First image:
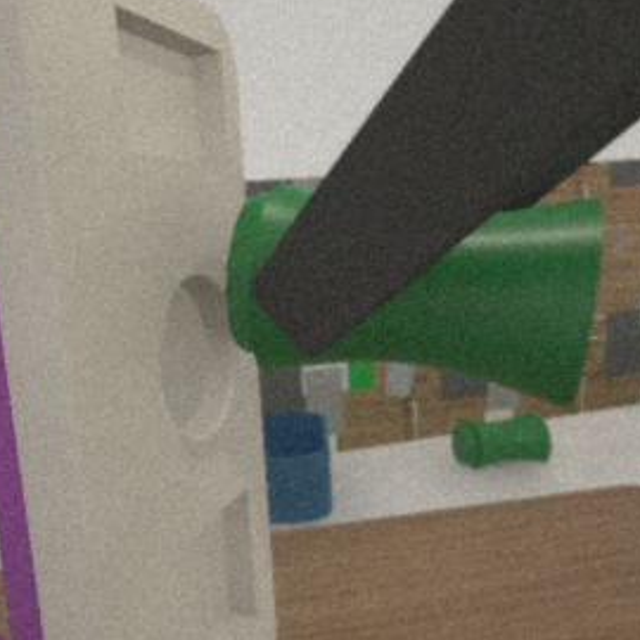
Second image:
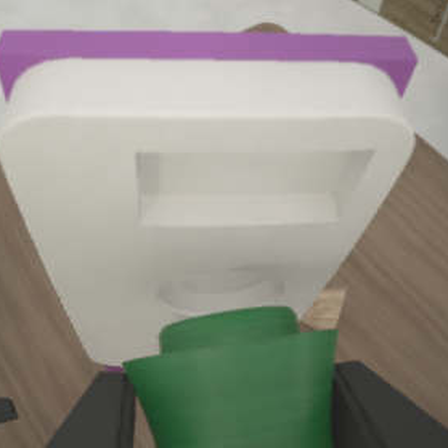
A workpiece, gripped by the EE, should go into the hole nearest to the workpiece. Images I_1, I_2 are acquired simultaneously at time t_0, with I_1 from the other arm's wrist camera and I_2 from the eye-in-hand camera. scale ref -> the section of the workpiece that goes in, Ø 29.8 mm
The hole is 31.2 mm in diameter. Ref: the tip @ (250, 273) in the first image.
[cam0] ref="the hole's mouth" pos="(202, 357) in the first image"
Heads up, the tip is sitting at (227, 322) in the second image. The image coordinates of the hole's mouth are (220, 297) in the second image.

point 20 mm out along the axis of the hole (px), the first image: (296, 357)
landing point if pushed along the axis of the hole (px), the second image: (224, 272)

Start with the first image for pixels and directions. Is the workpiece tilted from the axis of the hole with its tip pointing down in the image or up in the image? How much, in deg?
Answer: up, 7 degrees

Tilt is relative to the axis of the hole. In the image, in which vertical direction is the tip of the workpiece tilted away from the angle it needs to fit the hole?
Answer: Up
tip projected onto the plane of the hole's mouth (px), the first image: (193, 276)
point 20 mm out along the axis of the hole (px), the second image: (223, 371)

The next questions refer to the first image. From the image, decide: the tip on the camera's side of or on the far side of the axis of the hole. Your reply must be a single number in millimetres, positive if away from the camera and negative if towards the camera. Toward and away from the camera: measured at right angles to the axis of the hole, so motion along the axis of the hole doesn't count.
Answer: -2.8

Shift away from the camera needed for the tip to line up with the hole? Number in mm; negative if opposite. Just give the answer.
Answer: 2.8

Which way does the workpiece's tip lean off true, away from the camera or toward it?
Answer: Toward

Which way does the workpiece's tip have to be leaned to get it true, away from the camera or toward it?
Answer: Away
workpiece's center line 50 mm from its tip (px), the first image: (535, 297)
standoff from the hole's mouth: 12.3 mm

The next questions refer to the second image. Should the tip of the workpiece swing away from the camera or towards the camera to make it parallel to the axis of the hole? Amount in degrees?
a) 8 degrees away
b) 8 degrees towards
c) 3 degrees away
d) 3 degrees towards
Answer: a

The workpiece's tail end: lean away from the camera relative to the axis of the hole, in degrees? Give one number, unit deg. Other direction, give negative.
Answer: 8
